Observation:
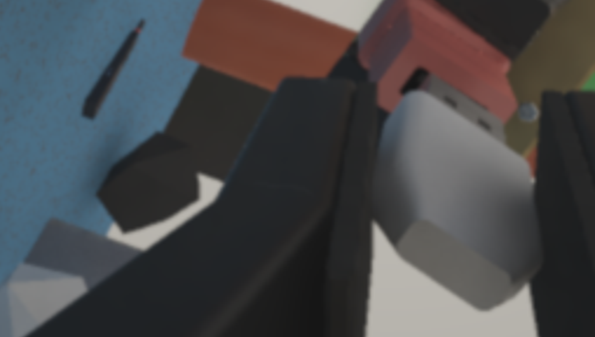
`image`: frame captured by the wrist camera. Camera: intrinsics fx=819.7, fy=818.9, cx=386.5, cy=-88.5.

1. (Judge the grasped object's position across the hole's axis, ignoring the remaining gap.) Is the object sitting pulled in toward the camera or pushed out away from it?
Pulled in toward the camera, 2 mm.
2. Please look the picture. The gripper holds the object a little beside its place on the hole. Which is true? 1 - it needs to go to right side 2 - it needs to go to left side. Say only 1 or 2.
2
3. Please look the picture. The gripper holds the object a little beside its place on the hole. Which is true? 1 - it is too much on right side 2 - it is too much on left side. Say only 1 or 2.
1
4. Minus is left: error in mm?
2 mm
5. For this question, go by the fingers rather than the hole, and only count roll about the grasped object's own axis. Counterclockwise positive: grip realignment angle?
+32°
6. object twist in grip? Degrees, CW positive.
+32°
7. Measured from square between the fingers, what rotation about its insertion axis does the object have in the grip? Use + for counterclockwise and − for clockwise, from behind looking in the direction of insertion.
-32°
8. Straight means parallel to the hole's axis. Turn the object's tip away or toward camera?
toward
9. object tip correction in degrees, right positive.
-7
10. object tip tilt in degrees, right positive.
7
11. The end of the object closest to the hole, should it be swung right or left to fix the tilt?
It should be swung left.
